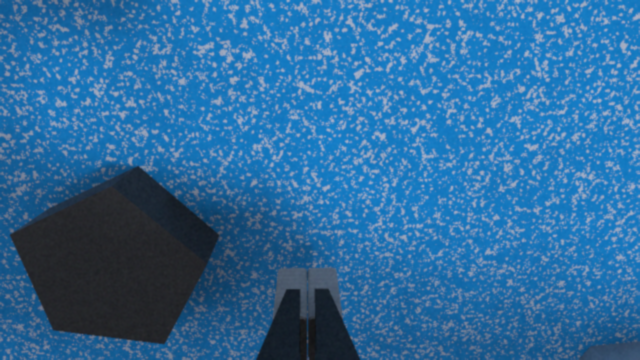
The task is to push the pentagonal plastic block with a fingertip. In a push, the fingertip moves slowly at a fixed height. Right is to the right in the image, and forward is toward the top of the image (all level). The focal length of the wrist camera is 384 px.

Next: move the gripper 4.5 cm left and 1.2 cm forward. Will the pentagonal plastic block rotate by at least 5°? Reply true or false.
true
